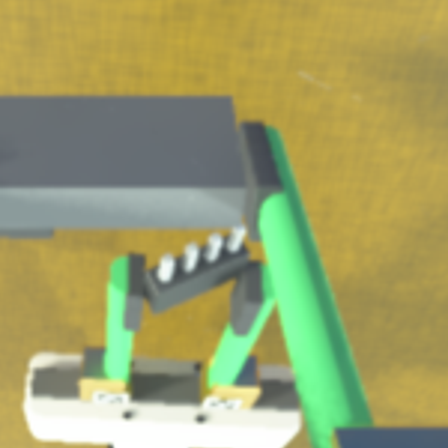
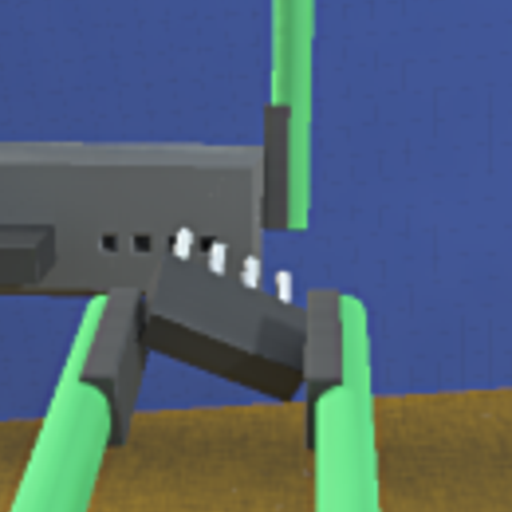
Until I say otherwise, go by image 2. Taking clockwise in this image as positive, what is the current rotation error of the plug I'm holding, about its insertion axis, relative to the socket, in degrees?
+26°

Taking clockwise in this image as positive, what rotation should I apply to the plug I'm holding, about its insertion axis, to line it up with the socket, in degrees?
-26°

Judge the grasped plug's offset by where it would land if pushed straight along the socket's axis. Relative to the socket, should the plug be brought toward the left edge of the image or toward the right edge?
It should be brought toward the left edge.

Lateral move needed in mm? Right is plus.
-19.7 mm

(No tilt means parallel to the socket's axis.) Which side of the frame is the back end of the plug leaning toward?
Left

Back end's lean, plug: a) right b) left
b

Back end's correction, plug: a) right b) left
a

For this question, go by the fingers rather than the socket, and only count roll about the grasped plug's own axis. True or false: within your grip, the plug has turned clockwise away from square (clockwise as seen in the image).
True

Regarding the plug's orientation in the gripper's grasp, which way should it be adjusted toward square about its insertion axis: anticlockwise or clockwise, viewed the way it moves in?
Anticlockwise

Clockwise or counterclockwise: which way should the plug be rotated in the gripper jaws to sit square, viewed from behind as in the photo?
Counterclockwise

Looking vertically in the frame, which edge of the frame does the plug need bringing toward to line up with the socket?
The bottom edge

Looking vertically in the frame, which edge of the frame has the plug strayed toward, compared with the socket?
The top edge

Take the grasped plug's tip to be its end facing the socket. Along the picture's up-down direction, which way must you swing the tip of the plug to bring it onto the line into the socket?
Downward

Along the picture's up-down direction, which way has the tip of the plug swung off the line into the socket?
Upward
